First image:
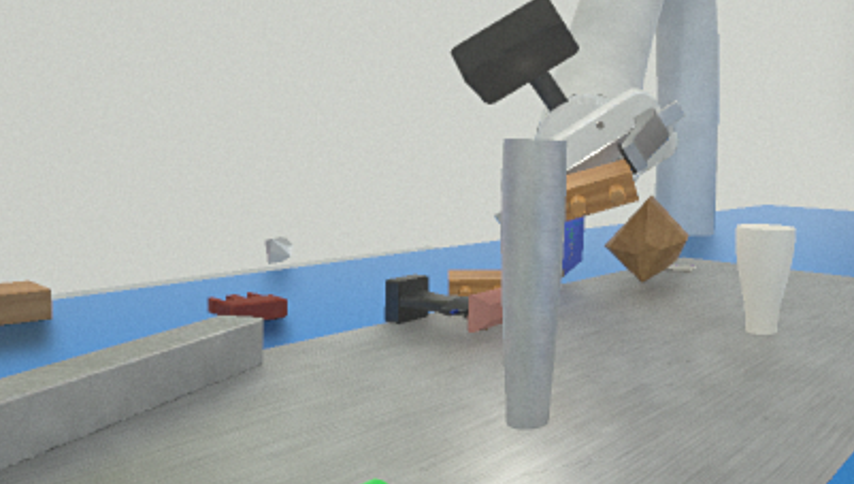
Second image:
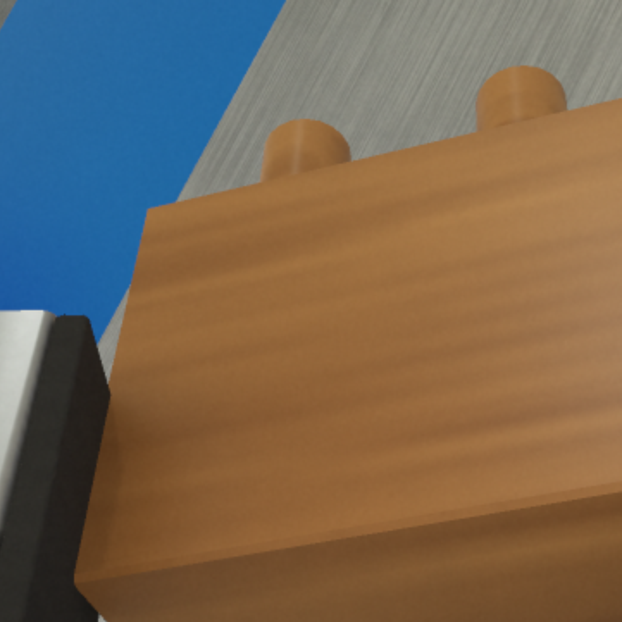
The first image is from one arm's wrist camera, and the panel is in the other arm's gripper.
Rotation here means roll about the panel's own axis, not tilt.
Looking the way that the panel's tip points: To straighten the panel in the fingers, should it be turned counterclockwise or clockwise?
Clockwise

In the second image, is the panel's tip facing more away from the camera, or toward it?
Away
